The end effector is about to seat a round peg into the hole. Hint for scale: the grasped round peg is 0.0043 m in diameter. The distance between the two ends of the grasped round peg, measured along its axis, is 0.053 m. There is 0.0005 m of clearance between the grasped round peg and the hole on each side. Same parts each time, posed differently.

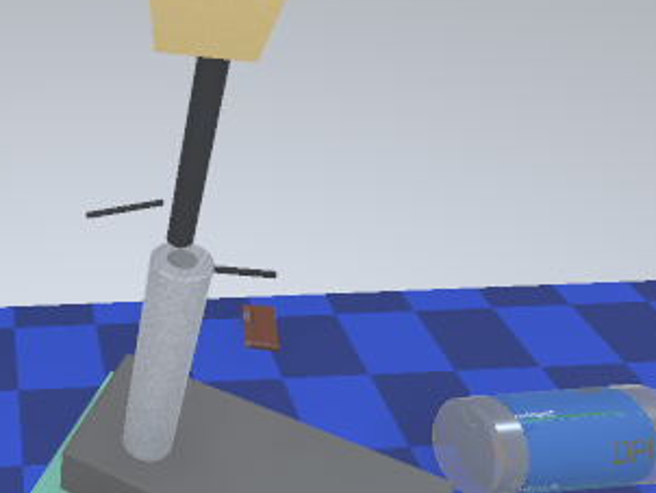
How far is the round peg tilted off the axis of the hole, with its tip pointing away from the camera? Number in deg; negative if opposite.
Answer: 0

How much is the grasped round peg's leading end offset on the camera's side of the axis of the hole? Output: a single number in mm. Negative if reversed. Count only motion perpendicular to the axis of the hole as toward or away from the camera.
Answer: 5.2
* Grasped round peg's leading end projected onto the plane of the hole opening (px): (173, 276)

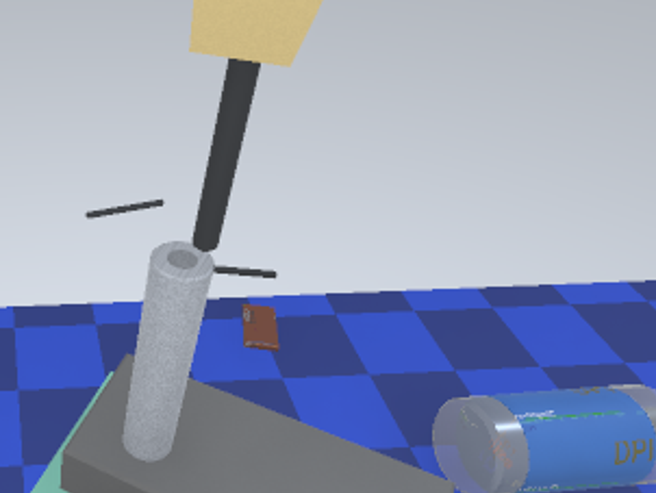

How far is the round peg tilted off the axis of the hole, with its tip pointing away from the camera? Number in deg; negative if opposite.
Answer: 0

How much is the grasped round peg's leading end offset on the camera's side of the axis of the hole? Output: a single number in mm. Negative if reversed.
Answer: 1.4
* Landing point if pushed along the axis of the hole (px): (199, 267)

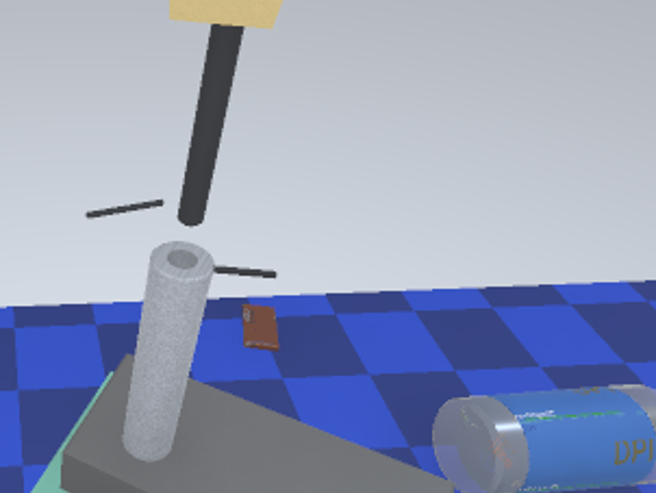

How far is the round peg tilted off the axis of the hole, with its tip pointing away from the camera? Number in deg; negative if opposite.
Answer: 0

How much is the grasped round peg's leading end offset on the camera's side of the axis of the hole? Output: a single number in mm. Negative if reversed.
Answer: 0.0
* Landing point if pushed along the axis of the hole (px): (182, 259)

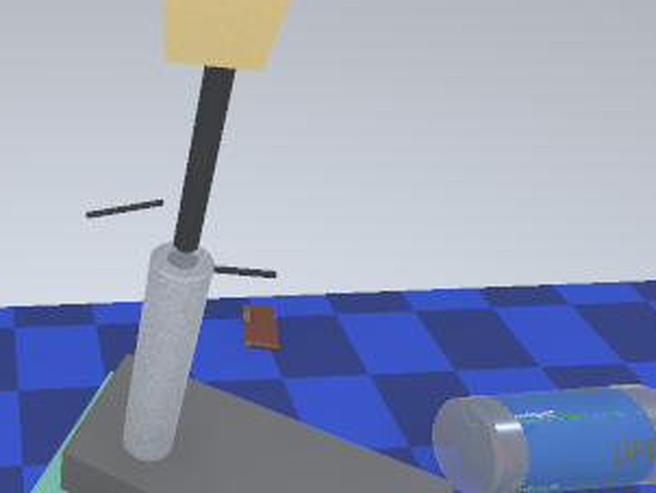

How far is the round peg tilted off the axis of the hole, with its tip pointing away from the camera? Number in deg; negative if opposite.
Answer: 0

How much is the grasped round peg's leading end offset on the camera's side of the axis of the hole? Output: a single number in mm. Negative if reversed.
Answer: 0.3
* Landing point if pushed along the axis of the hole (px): (182, 260)

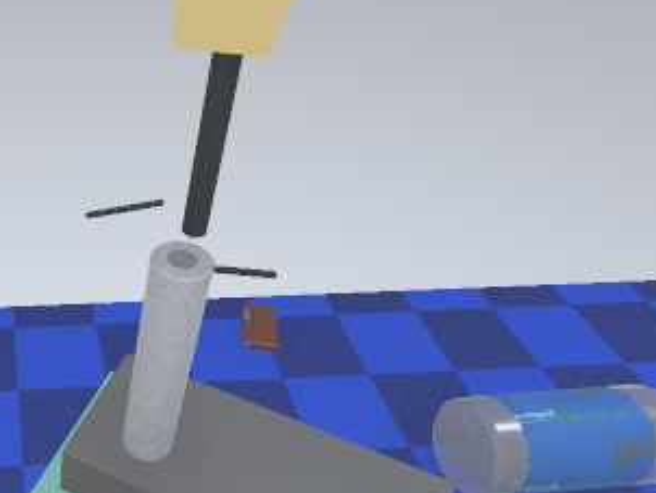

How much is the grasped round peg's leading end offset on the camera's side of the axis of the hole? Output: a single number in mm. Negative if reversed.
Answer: -3.8
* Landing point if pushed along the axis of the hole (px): (190, 247)

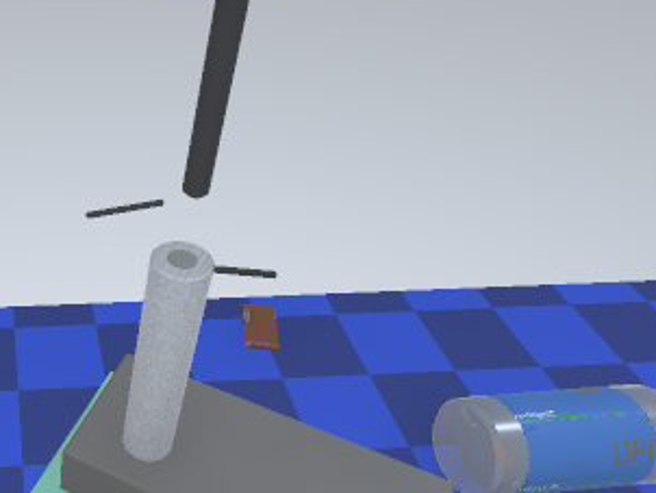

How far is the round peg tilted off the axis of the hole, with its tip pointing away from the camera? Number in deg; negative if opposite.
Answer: 0

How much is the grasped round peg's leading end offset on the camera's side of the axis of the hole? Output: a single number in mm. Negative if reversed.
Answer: -0.2
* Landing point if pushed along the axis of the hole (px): (182, 258)

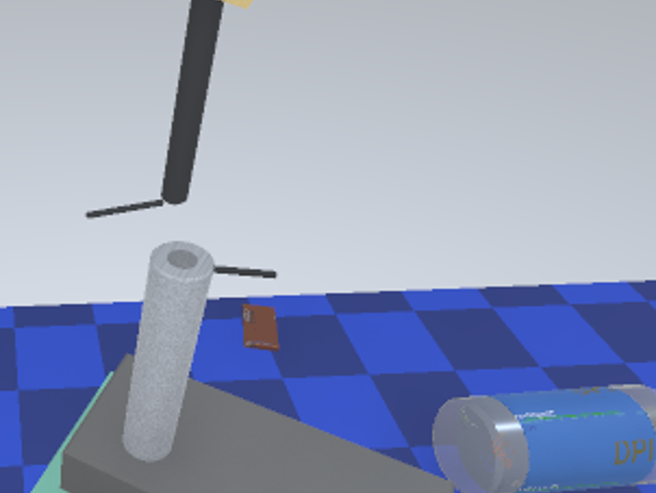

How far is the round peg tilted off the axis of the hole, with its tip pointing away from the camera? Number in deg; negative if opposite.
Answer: 0

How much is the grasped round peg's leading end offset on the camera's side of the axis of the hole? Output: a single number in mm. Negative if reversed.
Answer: -0.2
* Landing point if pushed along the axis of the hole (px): (164, 255)

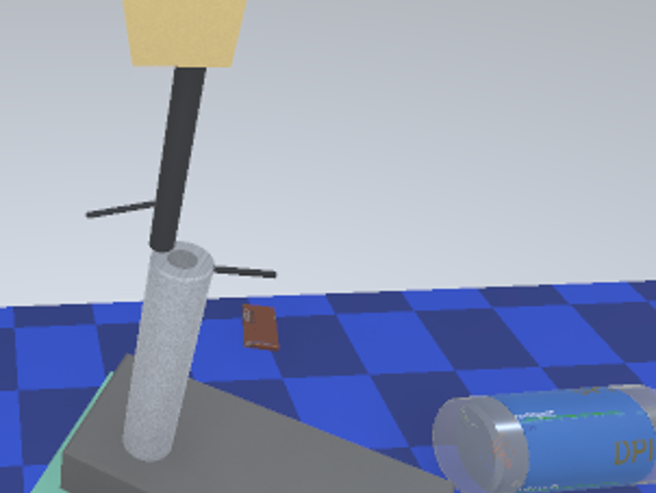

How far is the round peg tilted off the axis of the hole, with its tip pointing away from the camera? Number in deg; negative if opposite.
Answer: 0

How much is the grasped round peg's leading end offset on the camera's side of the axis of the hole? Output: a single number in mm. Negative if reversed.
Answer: 1.6
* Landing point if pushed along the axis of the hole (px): (159, 261)
